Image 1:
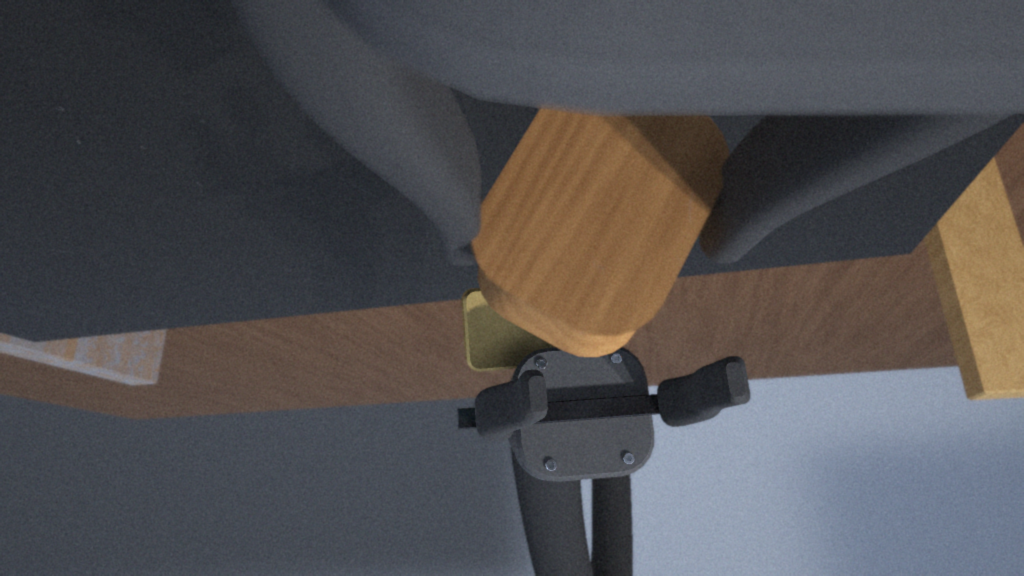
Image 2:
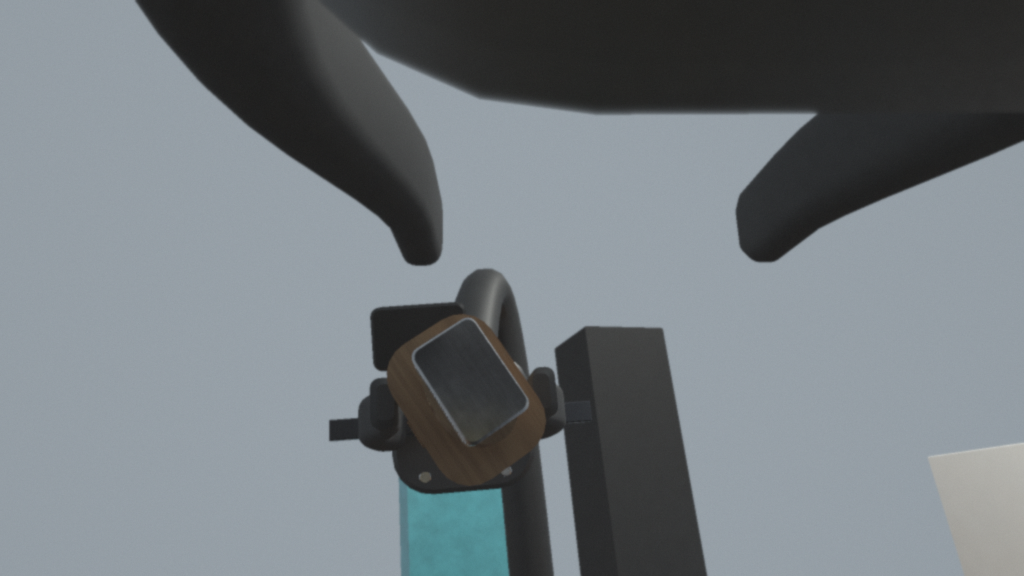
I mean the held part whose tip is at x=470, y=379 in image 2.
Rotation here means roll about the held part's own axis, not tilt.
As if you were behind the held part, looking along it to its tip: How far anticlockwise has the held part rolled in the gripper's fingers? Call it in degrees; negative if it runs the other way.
-30

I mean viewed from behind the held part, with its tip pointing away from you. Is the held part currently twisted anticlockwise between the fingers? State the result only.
no

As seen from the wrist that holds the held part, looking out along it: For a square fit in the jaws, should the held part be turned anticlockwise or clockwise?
anticlockwise
